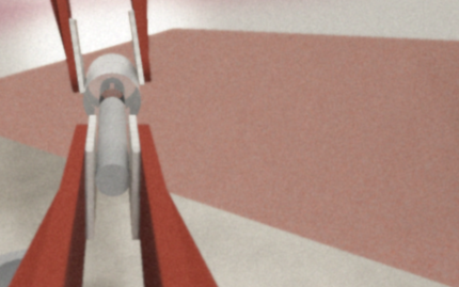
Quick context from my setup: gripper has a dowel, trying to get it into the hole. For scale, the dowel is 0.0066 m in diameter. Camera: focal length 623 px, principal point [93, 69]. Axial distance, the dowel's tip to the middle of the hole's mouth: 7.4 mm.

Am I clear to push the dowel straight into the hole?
Yes. It's lined up and straight, so slide it straight in.
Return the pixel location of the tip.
[112, 109]
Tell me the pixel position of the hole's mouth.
[112, 101]
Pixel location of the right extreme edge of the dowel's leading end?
[124, 109]
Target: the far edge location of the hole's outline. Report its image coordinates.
[112, 113]
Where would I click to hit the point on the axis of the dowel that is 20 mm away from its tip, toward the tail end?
[112, 134]
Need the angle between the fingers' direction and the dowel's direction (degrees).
2°
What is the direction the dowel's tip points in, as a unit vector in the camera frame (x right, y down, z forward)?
[0.03, -0.23, 0.97]
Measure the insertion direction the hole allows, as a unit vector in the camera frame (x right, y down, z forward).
[0.03, -0.23, 0.97]
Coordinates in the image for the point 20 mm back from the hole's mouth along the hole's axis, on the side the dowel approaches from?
[112, 124]
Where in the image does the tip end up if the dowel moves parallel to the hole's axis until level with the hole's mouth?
[112, 101]
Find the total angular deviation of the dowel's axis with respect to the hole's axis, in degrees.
0°
